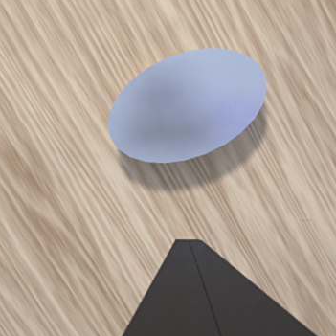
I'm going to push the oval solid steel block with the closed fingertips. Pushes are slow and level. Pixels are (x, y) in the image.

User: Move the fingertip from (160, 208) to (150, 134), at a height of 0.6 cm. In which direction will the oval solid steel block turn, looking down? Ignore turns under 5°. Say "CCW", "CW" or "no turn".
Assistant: CW
